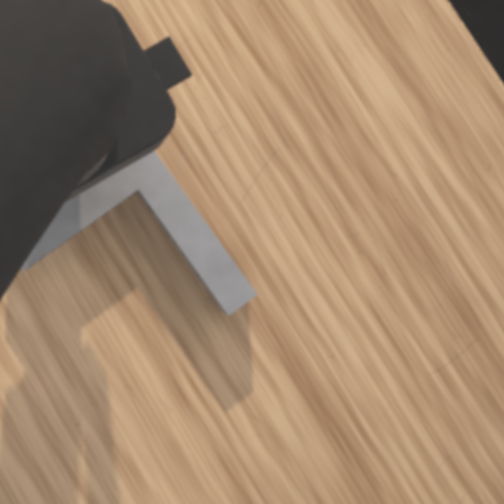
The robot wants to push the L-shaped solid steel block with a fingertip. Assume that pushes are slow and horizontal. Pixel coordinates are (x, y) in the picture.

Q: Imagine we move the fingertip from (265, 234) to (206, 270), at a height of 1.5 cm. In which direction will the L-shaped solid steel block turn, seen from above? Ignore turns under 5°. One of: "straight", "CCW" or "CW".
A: CW
